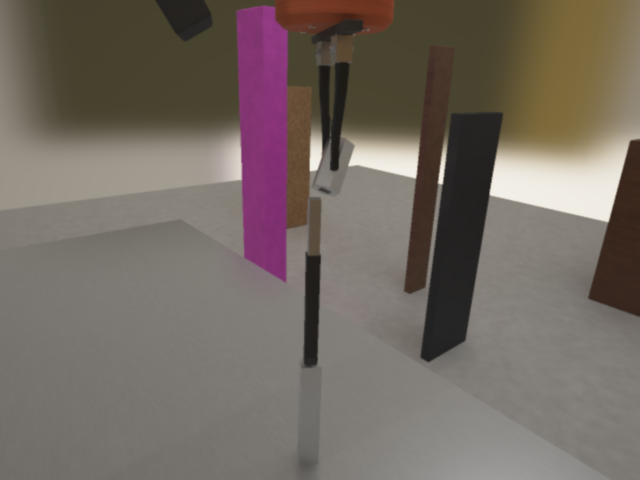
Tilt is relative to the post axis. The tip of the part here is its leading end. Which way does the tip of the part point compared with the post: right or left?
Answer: Left
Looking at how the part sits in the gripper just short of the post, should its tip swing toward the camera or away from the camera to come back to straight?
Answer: Its tip should swing 30° away from the camera.
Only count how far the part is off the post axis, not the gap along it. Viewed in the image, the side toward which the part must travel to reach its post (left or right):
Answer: Left
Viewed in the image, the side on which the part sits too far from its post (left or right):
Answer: Right
